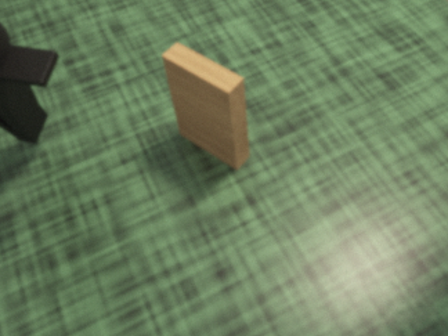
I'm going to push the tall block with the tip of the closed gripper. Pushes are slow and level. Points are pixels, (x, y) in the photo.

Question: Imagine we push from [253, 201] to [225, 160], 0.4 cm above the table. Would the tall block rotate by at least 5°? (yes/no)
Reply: yes
